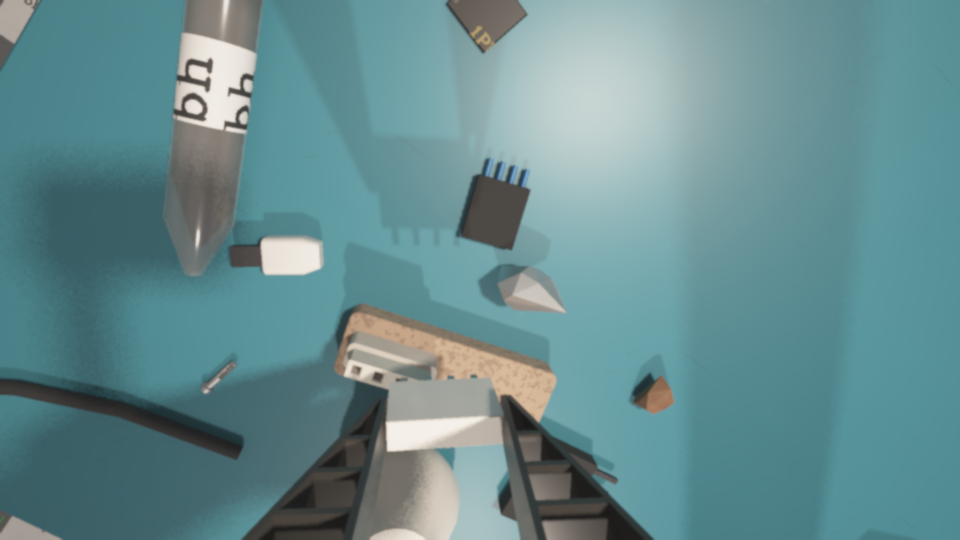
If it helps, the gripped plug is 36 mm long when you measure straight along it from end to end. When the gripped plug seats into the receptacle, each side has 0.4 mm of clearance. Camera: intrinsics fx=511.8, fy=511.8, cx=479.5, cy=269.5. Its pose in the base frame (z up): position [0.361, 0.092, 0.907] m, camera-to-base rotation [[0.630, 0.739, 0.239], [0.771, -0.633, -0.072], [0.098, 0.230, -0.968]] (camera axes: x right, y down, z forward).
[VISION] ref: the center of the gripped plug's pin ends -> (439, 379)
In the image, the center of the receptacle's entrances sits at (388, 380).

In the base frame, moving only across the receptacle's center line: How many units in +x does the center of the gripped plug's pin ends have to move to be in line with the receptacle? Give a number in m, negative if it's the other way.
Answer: -0.010
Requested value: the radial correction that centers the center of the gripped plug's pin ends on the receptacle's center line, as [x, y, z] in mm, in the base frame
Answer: [-9.7, -15.3, 0.0]
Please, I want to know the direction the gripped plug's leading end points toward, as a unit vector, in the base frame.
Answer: [-0.01, -0.03, -1.00]
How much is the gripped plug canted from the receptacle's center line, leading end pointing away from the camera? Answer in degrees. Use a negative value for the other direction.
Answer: 1
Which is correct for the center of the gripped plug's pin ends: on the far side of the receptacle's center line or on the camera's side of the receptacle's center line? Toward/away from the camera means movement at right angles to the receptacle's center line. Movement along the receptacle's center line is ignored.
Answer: Camera's side
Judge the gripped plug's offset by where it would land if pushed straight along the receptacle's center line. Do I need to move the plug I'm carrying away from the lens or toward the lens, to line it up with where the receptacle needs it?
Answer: I need to move it away from the lens.
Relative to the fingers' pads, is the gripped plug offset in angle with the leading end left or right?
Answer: Left
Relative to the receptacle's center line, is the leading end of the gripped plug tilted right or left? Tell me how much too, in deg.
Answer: Left, 2°
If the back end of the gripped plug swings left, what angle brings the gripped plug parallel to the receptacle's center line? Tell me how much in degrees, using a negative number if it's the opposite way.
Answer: 2
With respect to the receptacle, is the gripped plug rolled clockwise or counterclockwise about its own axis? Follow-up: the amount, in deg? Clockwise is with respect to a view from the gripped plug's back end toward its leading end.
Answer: Counterclockwise, 20°
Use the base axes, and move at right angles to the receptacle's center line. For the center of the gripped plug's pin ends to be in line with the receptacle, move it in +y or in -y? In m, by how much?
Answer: -y, 0.015 m
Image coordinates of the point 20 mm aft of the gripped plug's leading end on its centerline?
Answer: (442, 406)
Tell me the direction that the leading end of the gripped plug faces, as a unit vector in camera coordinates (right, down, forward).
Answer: [-0.13, -0.22, 0.97]
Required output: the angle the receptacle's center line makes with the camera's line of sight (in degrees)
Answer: 26°
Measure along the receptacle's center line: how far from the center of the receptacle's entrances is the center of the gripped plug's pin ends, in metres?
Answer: 0.005 m
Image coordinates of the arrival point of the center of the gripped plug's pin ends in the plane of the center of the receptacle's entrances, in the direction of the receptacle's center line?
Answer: (438, 372)
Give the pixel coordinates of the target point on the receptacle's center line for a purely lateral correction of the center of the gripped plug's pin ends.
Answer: (387, 387)
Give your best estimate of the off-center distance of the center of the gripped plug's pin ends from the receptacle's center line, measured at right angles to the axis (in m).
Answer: 0.018 m
